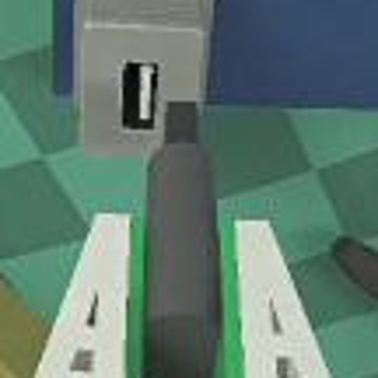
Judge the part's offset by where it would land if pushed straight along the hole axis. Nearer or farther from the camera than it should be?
farther

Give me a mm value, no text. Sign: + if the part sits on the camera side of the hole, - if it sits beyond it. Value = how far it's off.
-3.9

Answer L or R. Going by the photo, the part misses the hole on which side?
R

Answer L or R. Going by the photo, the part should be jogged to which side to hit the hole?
L

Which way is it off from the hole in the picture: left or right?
Right
